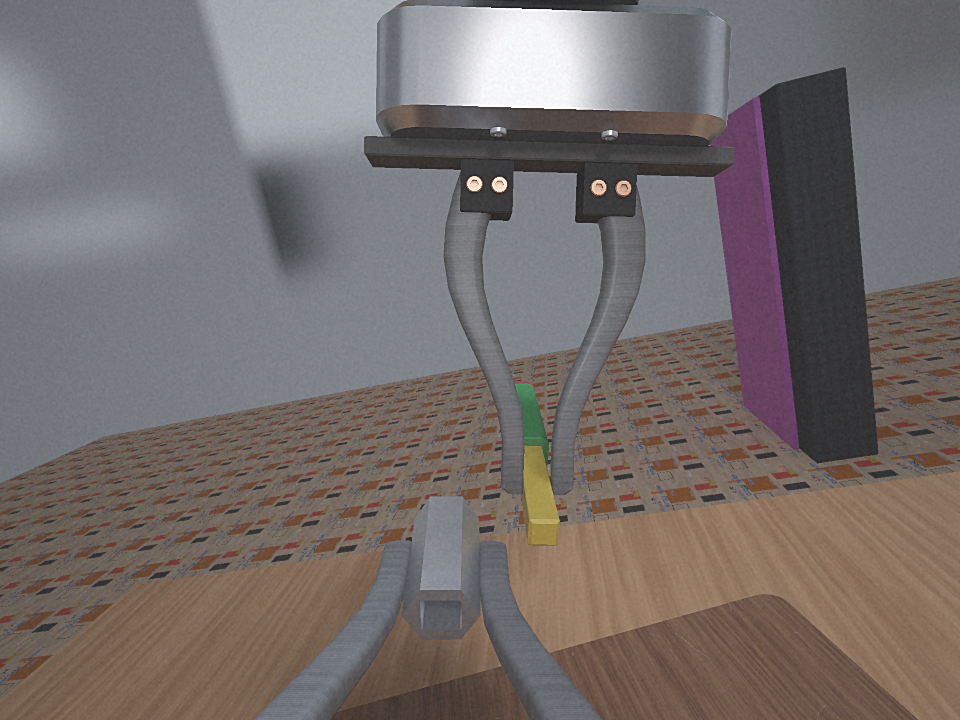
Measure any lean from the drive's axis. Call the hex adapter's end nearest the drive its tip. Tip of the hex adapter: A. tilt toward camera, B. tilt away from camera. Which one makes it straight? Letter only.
B
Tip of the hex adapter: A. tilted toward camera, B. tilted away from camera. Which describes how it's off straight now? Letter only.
A
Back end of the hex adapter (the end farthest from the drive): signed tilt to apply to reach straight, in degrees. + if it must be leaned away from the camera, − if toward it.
-7°
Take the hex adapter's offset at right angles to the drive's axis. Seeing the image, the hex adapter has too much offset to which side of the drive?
The left
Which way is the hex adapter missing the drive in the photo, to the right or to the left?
It's missing it to the left.
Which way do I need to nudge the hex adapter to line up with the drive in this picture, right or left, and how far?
Right, 29.1 mm
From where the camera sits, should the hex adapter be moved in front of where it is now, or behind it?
behind
